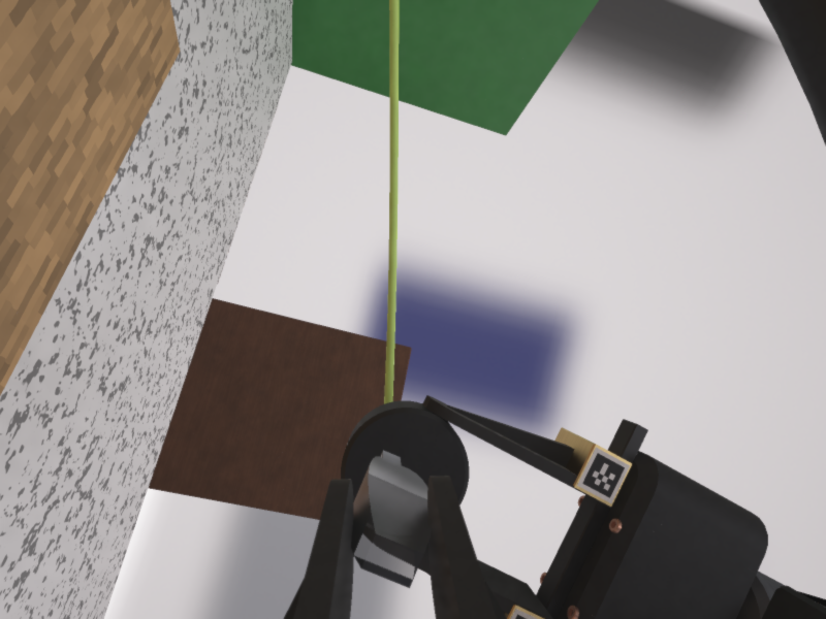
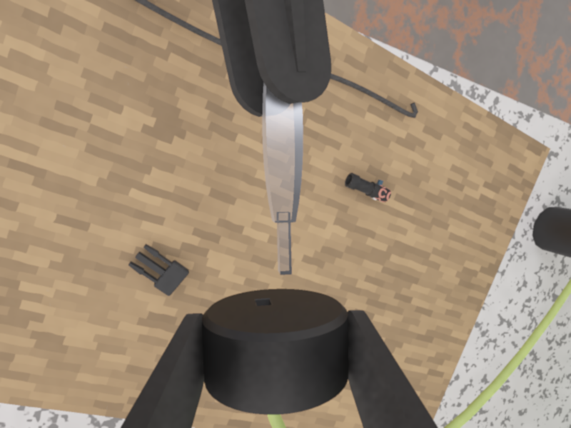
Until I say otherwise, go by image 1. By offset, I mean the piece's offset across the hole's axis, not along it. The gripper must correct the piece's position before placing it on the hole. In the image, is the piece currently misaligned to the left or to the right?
To the right

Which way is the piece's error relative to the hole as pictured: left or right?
Right

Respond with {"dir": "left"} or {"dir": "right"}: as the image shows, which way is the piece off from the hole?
{"dir": "right"}

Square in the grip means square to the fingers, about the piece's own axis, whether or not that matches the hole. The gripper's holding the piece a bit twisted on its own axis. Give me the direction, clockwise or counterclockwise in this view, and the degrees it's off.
Clockwise, 24°

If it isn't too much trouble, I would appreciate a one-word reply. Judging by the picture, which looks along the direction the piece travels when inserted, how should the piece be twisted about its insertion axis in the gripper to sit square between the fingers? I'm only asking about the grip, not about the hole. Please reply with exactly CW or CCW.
CCW

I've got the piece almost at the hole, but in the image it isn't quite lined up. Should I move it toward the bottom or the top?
bottom
